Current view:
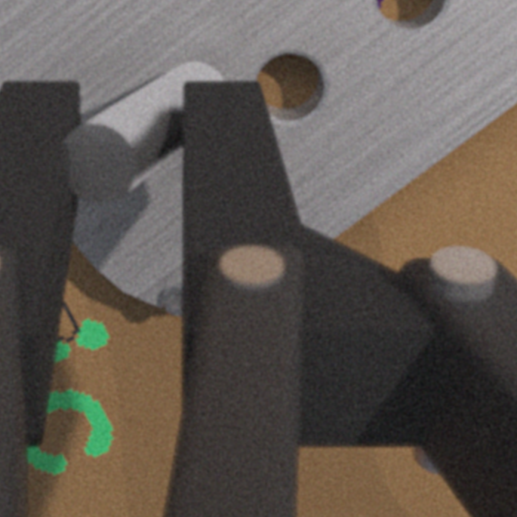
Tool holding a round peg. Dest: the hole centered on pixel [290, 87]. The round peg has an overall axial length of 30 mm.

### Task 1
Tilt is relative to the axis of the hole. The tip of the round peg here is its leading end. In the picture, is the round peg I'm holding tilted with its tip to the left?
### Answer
No

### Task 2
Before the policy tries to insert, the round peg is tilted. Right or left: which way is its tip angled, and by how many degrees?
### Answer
Right, 17.6 degrees

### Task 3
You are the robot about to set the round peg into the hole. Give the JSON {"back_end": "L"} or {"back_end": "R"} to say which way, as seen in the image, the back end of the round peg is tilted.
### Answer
{"back_end": "L"}

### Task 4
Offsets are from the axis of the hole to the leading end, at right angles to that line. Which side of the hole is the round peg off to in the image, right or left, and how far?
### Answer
Left, 10.8 mm

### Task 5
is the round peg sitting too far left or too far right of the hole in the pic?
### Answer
too far left

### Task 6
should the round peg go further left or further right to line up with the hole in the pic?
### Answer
further right
